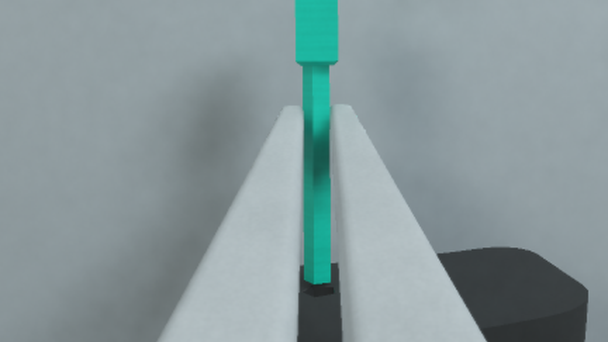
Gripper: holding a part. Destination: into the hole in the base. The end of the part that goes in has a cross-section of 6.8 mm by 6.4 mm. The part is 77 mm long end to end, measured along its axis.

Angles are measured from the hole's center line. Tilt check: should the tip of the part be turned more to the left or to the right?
right
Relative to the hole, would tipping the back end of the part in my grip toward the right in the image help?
No
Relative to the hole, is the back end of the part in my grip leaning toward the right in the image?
Yes
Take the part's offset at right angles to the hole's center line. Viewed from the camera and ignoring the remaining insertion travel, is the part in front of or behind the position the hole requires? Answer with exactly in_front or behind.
behind
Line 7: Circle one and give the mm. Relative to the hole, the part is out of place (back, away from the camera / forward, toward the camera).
Back, away from the camera, 4.9 mm
